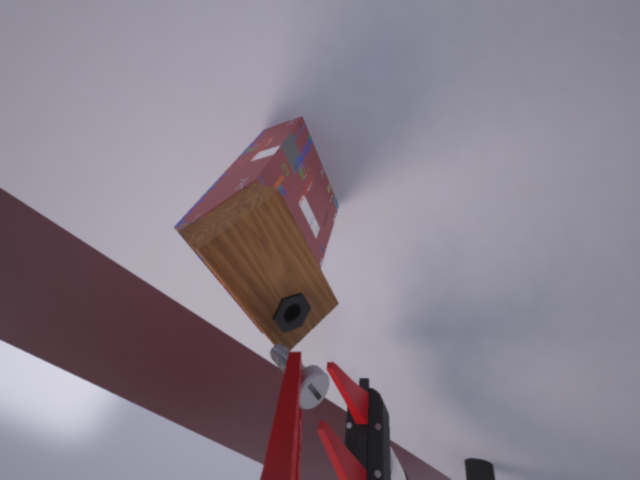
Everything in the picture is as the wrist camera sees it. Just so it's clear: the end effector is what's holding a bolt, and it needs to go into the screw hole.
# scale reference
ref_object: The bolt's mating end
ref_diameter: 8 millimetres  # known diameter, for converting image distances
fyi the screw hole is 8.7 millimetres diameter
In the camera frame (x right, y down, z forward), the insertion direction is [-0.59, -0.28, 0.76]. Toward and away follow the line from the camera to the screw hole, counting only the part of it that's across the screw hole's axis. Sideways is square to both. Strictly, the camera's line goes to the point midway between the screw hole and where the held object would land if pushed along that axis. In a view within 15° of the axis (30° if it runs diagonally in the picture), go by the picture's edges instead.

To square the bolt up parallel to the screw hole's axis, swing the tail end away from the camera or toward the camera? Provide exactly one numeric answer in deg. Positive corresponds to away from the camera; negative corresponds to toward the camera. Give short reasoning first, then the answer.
Tip at [277, 351]
20 mm back along its center line: [300, 376]
If it were straight, that would be at [301, 379]
The difference has a component of 1.6 px toward the camera
At about 1.57 px/mm, that's 1.6 / 1.57 = 1.0 mm
Its tail end leans asin(1.0 / 20) = 3° that way, so its tip points away from the camera
So: 3

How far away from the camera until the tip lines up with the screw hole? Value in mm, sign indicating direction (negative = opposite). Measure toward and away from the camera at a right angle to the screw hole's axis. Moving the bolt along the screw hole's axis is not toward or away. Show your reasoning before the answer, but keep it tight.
Tip at [277, 351], screw hole at [293, 314]
Gap along the axis ≈ 2.9 mm
Pushed straight in, it lands at [273, 347]
Its miss has a component of 8.8 px away from the camera
Scale that way ≈ 1.55 px/mm
Offset = 8.8 / 1.55 = 5.7 mm
So: -5.7

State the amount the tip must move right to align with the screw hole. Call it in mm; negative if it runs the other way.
16.5
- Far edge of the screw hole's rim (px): [298, 319]
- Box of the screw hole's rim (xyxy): [285, 305, 301, 322]
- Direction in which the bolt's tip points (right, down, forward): [-0.59, -0.22, 0.78]
